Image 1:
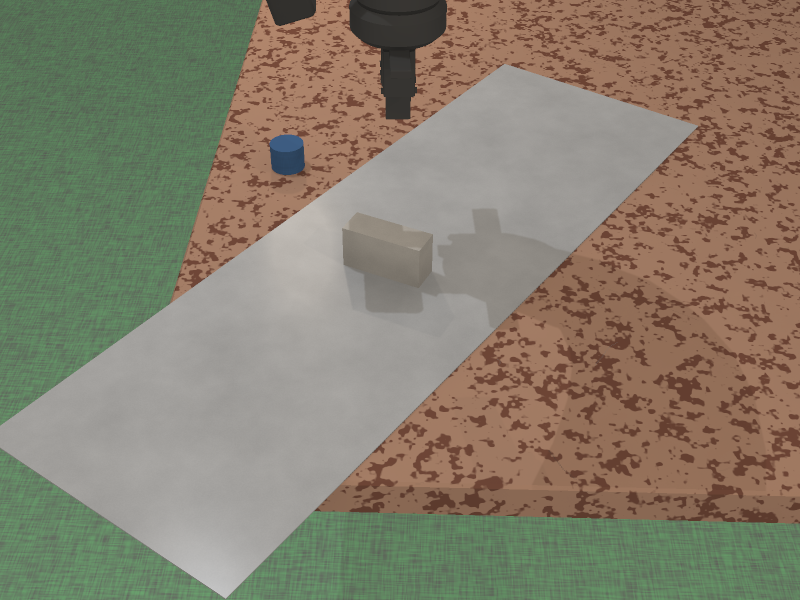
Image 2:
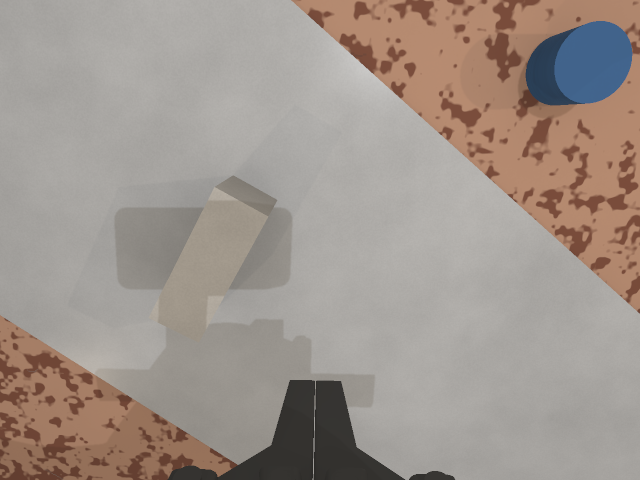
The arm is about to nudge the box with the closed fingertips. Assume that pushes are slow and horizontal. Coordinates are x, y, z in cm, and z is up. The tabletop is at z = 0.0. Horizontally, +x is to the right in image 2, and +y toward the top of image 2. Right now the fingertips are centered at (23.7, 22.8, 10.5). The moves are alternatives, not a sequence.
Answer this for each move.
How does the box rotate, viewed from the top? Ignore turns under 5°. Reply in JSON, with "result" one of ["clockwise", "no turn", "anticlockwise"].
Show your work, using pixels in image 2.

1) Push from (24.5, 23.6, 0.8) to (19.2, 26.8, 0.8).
Center of mass: (216, 255)
Path: (336, 253) to (215, 184)
Looking along the push, its line passes 2.6 cm right of the center of mass.
Pushing on the right turns it counterclockwise.
Answer: {"result": "anticlockwise"}

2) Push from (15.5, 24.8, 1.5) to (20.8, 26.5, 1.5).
Center of mass: (216, 255)
Path: (131, 231) to (251, 193)
Looking along the push, its line passes 2.1 cm left of the center of mass.
Pushing on the left turns it clockwise.
Answer: {"result": "clockwise"}

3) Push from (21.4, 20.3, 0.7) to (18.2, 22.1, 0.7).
Center of mass: (216, 255)
Path: (271, 317) to (203, 282)
Looking along the push, its line passes 1.9 cm left of the center of mass.
Pushing on the left turns it clockwise.
Answer: {"result": "clockwise"}

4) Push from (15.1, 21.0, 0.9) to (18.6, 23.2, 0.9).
Center of mass: (216, 255)
Path: (140, 304) to (208, 262)
Looking along the push, its line passes 0.2 cm right of the center of mass.
The fingertip meets that side 39° from head-on, so it slides along it, and the force ends up right of the center of mass.
That turns it counterclockwise.
Answer: {"result": "anticlockwise"}

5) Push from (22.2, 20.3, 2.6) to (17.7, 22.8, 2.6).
Center of mass: (216, 255)
Path: (285, 337) to (178, 283)
Looking along the push, its line passes 1.5 cm left of the center of mass.
Pushing on the left turns it clockwise.
Answer: {"result": "clockwise"}

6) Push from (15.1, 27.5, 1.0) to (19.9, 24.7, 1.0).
Center of mass: (216, 255)
Path: (120, 168) to (234, 230)
Looking along the push, its line passes 1.2 cm left of the center of mass.
Pushing on the left turns it clockwise.
Answer: {"result": "clockwise"}
